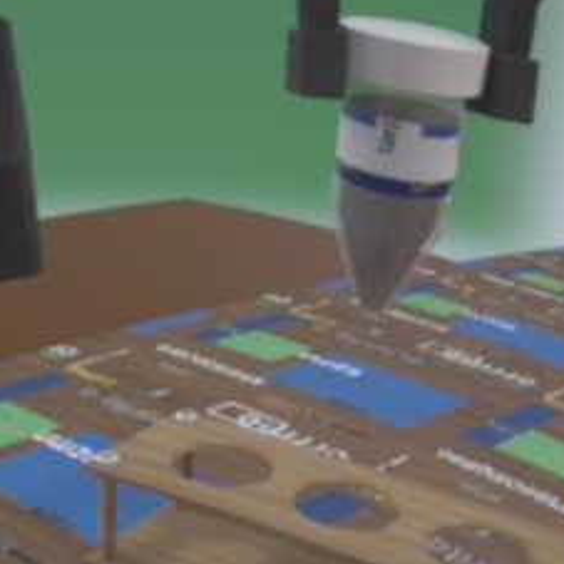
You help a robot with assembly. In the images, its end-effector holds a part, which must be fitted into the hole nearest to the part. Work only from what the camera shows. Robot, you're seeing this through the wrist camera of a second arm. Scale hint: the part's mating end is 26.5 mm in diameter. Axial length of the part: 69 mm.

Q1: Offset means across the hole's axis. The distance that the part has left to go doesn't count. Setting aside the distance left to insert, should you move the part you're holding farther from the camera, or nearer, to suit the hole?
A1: Nearer

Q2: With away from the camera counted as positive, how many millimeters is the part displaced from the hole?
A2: 2.4 mm

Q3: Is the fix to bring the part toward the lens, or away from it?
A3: Toward the lens, 2.4 mm.

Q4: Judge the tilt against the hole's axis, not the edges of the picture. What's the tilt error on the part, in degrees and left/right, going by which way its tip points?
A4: 3.2° left

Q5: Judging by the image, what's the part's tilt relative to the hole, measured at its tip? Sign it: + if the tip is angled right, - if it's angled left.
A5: -3.2°

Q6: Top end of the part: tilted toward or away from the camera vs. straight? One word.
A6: toward

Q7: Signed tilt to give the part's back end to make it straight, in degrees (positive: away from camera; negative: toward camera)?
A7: +9.7°

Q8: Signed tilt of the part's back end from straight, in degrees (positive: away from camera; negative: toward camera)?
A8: -9.7°
